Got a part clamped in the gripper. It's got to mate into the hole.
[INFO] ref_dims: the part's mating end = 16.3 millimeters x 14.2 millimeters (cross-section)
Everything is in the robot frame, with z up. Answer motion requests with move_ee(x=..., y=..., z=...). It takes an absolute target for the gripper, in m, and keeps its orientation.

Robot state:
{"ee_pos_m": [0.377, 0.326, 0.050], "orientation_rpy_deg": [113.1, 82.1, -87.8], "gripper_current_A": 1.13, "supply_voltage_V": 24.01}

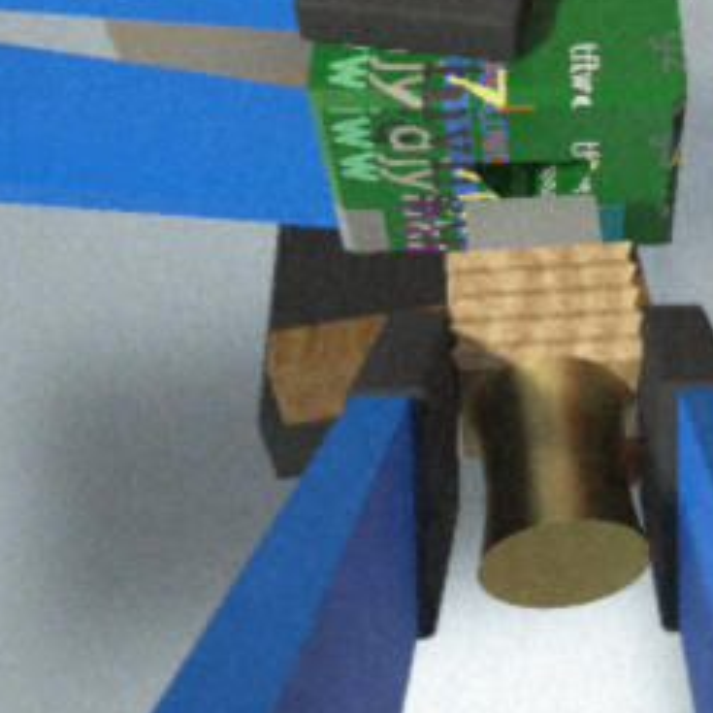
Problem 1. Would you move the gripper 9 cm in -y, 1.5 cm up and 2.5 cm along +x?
move_ee(x=0.402, y=0.236, z=0.065)
